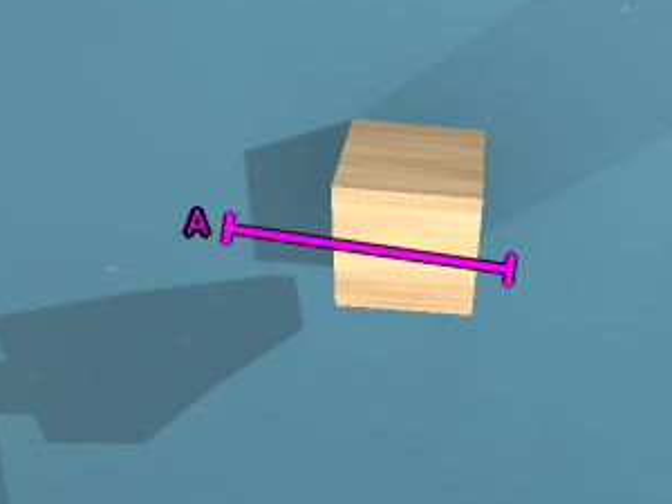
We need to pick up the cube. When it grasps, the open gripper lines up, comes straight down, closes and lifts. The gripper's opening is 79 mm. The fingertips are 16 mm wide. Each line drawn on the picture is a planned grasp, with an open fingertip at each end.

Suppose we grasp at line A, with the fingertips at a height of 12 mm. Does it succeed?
Yes
